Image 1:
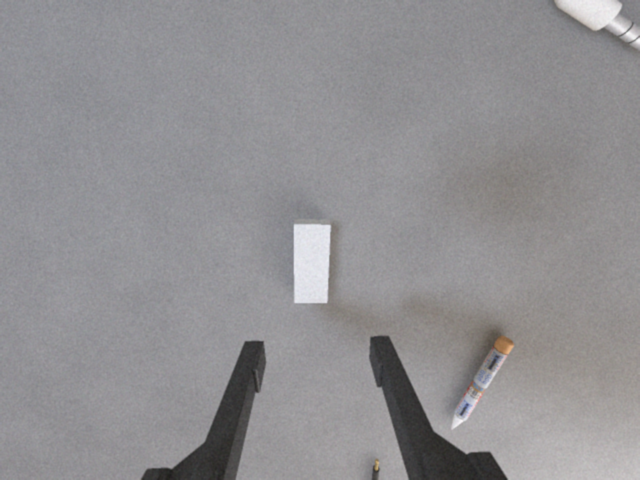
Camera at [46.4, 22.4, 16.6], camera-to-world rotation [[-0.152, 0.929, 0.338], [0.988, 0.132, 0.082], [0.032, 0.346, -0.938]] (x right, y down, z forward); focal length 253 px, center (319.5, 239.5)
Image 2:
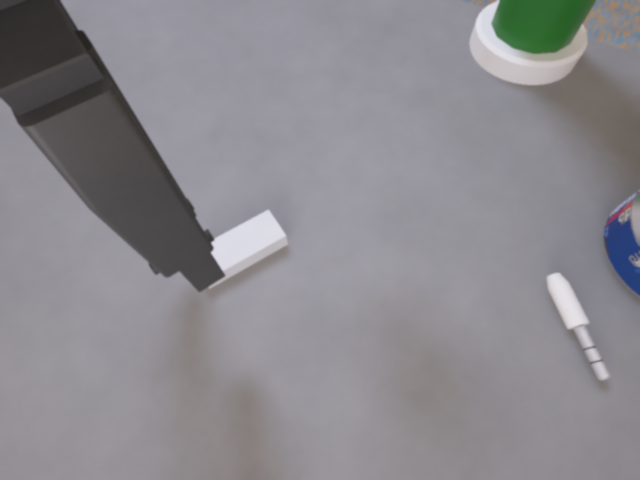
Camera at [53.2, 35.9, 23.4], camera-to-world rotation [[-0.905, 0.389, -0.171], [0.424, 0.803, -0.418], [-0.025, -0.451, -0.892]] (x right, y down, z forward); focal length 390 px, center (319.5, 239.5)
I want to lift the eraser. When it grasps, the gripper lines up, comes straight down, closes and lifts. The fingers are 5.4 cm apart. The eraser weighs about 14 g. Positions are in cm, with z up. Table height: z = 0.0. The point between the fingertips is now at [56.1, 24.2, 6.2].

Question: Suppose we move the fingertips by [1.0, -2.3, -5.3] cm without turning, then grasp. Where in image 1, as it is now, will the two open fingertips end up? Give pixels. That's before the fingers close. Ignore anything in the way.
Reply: [244, 302] and [320, 299]

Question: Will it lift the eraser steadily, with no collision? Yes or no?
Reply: No

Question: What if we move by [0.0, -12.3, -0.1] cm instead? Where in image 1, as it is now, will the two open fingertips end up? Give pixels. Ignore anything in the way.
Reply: [8, 325] and [122, 320]

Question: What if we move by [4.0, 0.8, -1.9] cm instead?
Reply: [278, 378] and [362, 374]

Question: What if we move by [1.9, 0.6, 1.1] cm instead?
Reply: [269, 399] and [376, 394]

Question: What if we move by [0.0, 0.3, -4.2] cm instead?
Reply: [279, 304] and [359, 301]

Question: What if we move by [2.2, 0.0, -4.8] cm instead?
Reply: [274, 325] and [348, 322]

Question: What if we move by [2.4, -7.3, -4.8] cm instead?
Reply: [169, 316] and [246, 313]

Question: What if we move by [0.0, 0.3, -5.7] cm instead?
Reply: [282, 292] and [356, 289]
